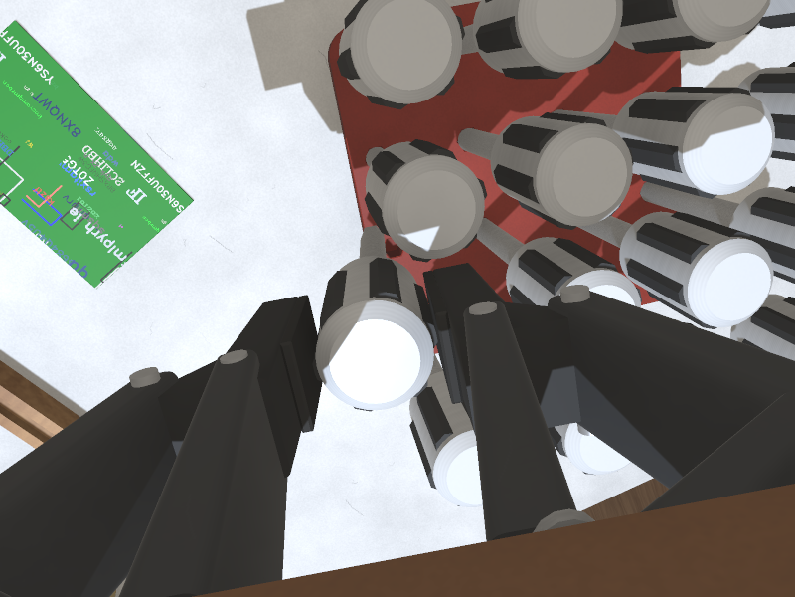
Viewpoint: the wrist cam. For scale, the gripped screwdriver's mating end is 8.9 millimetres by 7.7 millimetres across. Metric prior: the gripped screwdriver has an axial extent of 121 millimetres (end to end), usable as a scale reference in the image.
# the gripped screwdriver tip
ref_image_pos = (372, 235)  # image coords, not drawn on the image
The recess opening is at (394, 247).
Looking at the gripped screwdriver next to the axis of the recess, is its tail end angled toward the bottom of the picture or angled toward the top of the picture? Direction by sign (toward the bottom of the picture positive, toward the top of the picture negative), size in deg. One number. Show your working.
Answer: Tip at (372, 235)
50 mm back along its center line: (373, 270)
If it were straight, that would be at (391, 271)
The difference has a component of 1.9 px toward the top of the picture
At about 3.15 px/mm, that's 1.9 / 3.15 = 0.6 mm
Its tail end leans asin(0.6 / 50) = 1° that way, so its tip points toward the bottom of the picture
Final answer: -1
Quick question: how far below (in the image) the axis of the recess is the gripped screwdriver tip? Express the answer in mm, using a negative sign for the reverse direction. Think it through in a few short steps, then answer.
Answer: Tip at (372, 235), recess at (394, 247)
Gap along the axis ≈ 15.4 mm
Pushed straight in, it lands at (367, 227)
Its miss has a component of 20.8 px toward the top of the picture
Scale that way ≈ 2.42 px/mm
Offset = 20.8 / 2.42 = 8.6 mm
Final answer: -8.6
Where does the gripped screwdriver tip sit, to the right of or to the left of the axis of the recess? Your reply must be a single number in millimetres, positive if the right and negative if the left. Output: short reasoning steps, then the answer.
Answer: Tip at (372, 235), recess at (394, 247)
Gap along the axis ≈ 15.4 mm
Pushed straight in, it lands at (367, 227)
Its miss has a component of 26.0 px to the left
Scale that way ≈ 2.45 px/mm
Offset = 26.0 / 2.45 = 10.6 mm
Final answer: -10.6
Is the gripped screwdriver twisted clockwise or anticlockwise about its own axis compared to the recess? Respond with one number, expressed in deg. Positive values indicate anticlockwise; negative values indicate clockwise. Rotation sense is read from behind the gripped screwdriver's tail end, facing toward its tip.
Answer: 0
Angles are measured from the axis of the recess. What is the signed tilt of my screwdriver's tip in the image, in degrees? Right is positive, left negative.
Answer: 6°
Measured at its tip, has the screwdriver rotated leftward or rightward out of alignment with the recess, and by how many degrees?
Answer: Rightward, 6°
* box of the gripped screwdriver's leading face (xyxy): [362, 226, 381, 244]
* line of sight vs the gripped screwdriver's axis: 12°
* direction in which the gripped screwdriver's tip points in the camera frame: [-0.04, -0.29, 0.96]
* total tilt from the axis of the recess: 7°
